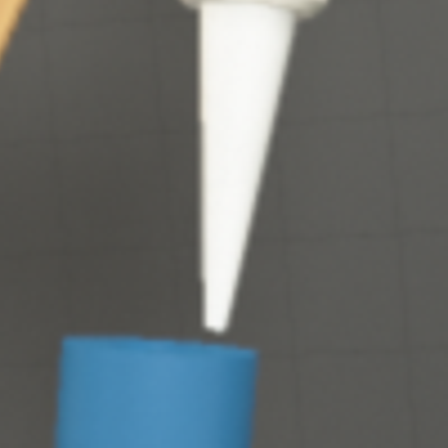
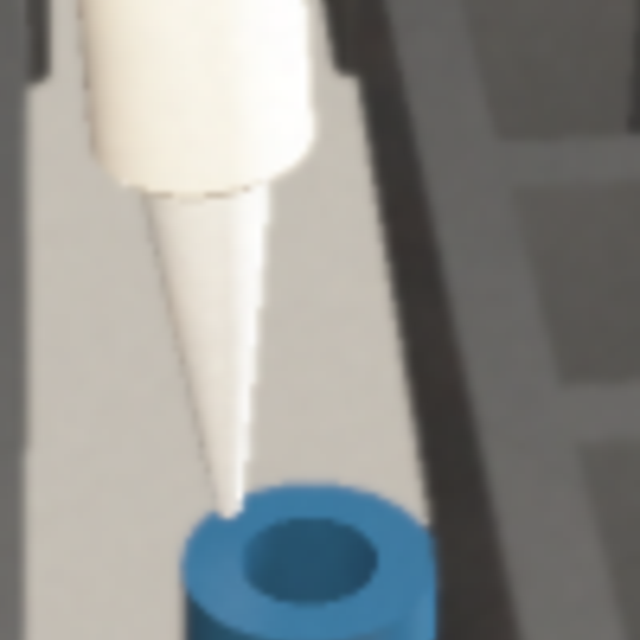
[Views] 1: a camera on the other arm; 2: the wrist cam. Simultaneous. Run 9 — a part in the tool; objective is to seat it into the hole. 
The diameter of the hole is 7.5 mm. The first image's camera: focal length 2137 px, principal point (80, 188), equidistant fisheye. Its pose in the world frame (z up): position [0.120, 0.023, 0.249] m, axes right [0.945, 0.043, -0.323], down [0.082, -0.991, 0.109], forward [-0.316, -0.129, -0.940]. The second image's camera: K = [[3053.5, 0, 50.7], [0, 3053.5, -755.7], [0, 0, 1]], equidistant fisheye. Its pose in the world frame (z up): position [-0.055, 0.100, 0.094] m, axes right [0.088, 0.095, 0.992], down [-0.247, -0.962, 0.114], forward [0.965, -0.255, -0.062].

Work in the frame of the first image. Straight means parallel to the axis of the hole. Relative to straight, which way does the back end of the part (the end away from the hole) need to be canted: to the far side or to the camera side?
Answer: Camera side
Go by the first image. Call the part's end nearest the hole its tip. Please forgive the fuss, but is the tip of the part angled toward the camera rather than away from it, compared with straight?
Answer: Yes
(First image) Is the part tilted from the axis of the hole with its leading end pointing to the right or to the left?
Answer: Left
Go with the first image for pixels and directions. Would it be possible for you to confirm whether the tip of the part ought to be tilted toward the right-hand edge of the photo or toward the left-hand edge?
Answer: It ought to be tilted toward the right-hand edge.
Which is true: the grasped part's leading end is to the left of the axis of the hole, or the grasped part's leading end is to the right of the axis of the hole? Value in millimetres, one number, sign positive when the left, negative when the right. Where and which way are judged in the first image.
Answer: -4
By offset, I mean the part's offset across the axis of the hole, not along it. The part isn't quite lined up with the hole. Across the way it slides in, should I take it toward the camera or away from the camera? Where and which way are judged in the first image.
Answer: toward
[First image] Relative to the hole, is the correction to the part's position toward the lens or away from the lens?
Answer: Toward the lens
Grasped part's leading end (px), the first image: (215, 327)
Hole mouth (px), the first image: (160, 347)
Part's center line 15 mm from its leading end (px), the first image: (237, 122)
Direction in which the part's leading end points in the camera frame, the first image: [-0.11, 0.99, -0.04]
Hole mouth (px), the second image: (308, 560)
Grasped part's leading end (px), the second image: (227, 509)
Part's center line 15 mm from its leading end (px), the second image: (211, 287)
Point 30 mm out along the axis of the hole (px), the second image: (309, 101)
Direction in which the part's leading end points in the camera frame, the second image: [0.08, 0.97, 0.23]
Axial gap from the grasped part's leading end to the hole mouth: 1 mm
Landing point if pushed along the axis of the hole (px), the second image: (228, 528)
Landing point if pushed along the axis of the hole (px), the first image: (213, 347)
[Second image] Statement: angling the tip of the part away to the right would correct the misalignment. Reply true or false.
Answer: false
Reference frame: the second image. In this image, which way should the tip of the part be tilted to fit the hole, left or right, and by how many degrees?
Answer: Left, 2.8 degrees
